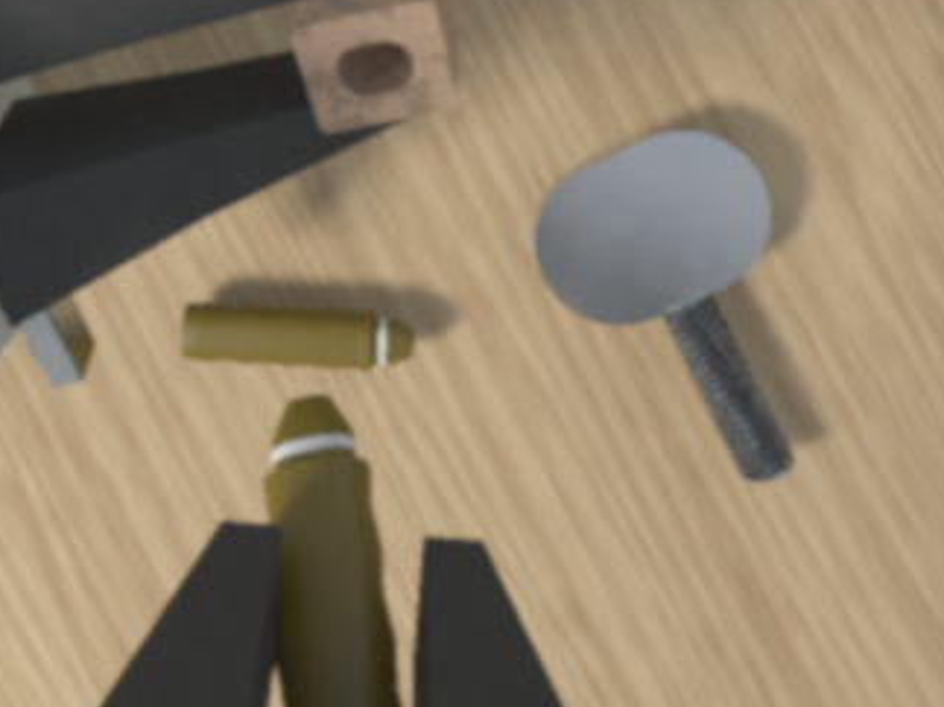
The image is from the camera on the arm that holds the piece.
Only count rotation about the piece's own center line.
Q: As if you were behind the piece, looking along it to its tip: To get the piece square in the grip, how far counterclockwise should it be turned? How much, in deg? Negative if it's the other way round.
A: -10.7
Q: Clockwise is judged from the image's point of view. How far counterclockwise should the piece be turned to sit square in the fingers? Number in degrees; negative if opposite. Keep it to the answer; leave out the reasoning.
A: -10.7
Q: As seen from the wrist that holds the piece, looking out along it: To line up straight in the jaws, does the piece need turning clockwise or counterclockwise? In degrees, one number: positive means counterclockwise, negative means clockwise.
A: -10.7
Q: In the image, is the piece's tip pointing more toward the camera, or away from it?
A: away
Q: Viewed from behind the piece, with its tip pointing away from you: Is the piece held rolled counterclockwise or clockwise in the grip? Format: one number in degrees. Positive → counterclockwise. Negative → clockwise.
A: 10.7
